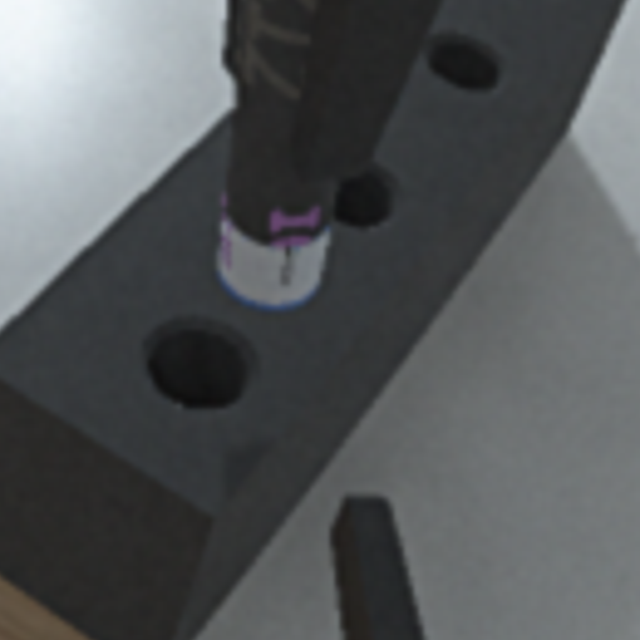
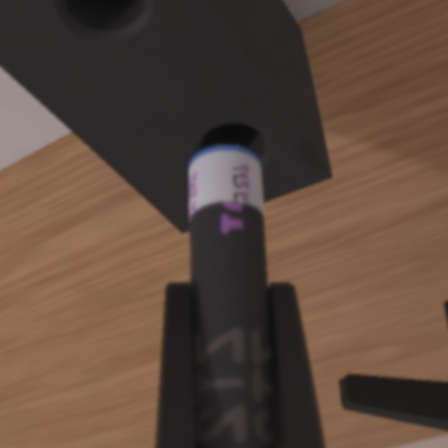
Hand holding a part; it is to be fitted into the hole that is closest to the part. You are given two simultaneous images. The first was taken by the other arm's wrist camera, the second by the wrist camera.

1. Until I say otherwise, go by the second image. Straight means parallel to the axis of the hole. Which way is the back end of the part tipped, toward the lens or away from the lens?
Away from the lens

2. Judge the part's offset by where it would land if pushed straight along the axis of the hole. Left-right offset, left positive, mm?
1 mm

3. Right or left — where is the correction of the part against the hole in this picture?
Right

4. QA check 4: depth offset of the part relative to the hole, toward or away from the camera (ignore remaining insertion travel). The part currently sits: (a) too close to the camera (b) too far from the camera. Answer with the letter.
a

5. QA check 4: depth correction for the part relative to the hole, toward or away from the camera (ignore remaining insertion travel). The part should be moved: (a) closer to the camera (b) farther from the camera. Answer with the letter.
b

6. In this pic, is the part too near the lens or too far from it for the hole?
Too near

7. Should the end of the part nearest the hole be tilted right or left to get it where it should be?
left

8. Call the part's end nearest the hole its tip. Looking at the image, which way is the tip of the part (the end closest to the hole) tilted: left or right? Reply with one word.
right

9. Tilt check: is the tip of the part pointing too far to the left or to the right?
right
